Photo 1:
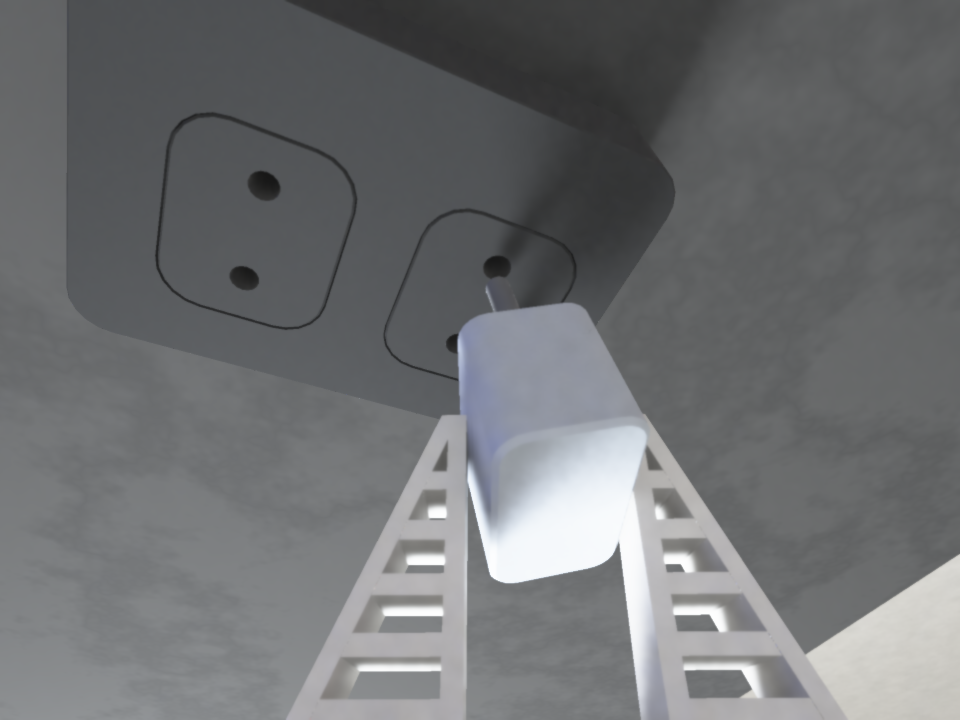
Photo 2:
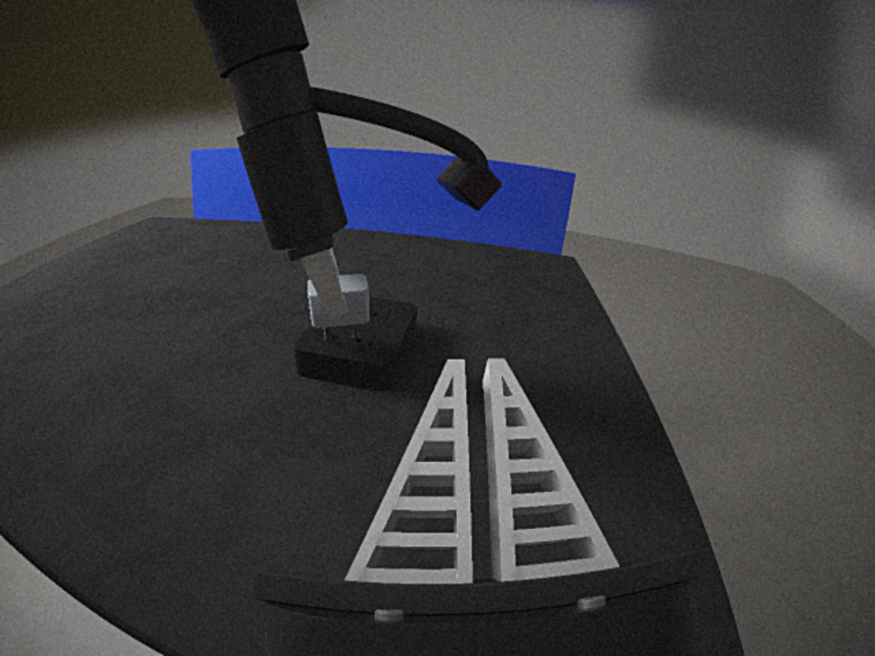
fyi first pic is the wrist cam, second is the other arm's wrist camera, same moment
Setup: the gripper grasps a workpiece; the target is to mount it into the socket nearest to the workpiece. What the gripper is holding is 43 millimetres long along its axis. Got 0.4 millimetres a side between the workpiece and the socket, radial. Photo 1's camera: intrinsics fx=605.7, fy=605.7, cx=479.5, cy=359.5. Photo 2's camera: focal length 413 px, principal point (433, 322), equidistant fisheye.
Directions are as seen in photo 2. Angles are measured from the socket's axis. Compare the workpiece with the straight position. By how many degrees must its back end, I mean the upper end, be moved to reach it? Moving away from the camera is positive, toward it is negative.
+9.5°

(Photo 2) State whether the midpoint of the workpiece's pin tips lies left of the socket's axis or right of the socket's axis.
Left

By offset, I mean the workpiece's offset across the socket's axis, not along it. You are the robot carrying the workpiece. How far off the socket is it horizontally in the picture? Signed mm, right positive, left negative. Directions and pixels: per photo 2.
-2.4 mm

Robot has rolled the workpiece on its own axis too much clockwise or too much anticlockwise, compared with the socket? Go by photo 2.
anticlockwise

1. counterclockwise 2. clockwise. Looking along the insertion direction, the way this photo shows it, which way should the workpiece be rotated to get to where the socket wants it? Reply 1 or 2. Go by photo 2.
2

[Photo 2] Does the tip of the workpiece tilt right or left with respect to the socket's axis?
Right

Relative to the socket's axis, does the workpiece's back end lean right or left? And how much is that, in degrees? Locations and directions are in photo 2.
Left, 2.9°

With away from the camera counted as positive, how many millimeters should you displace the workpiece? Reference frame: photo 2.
3.7 mm

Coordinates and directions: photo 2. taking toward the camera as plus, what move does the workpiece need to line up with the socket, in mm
-3.7 mm
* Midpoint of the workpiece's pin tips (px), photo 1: (496, 325)
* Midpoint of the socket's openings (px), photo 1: (476, 307)
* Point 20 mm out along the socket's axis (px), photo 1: (481, 375)
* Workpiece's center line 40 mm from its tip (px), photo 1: (557, 497)
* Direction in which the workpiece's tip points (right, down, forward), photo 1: [-0.21, -0.67, 0.72]
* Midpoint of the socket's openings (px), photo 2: (345, 338)
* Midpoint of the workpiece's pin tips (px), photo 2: (342, 338)
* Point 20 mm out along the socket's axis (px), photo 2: (345, 312)
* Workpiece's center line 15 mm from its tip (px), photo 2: (340, 320)
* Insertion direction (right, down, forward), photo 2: [-0.09, 0.89, 0.46]
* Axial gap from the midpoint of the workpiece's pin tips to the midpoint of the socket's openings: 2.3 mm
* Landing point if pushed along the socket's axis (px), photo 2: (342, 341)
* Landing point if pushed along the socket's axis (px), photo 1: (495, 318)
